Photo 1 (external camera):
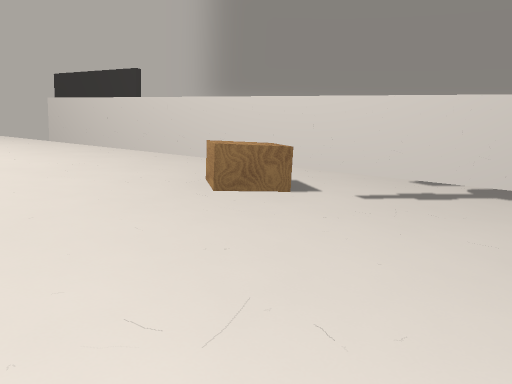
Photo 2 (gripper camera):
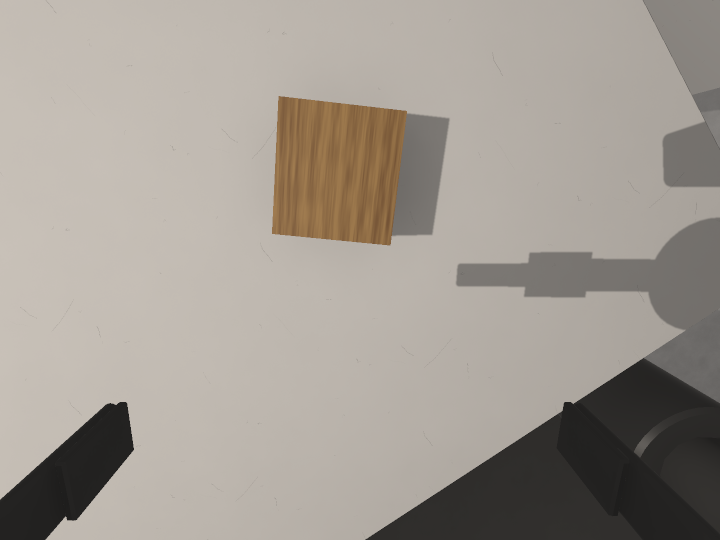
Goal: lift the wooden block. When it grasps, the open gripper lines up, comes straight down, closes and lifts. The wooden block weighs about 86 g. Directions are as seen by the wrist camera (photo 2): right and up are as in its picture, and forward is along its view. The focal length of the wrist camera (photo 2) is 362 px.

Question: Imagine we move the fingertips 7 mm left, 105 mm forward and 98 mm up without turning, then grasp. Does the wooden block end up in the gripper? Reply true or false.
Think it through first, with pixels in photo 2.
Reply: Open fingertips: [244, 152] and [437, 155]
Their height above the table: 21 mm
Way in: clear.
The fingers overlap it by 15 mm from their tips.
Width at the pads: 62 mm
Once gripped, the pads press on it about 5° from head-on.
Weight: about 86 g
Center of mass: [338, 175], 11 mm horizontally from the middle of where it's gripped
The pads can hold that.
Answer: true
